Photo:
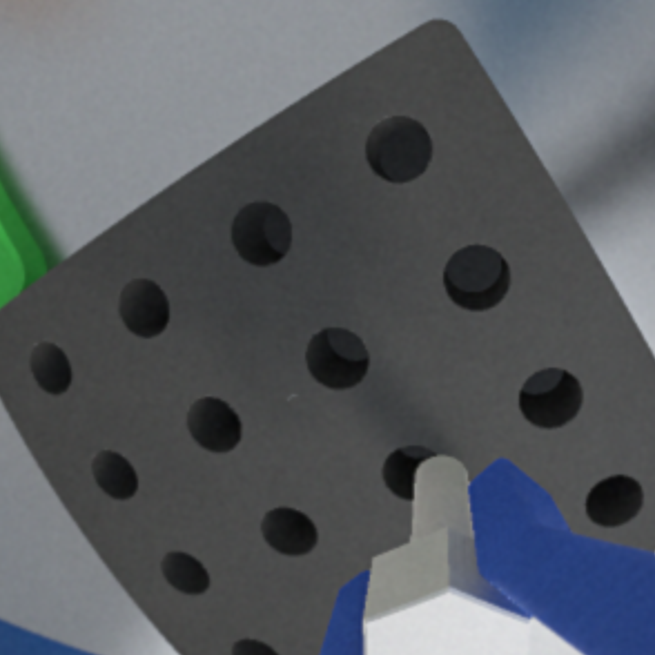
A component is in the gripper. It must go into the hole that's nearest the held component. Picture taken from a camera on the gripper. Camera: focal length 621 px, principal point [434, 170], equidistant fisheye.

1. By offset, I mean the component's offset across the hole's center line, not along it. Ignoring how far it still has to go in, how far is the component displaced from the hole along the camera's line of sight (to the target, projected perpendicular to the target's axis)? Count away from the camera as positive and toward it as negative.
-1.7 mm
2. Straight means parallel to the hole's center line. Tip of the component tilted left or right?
Left
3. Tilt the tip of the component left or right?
Right
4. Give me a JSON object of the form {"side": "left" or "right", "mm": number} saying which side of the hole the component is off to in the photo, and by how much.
{"side": "right", "mm": 5.8}
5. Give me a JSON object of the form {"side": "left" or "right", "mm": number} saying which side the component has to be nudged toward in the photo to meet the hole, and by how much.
{"side": "left", "mm": 5.8}
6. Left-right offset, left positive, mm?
-5.8 mm
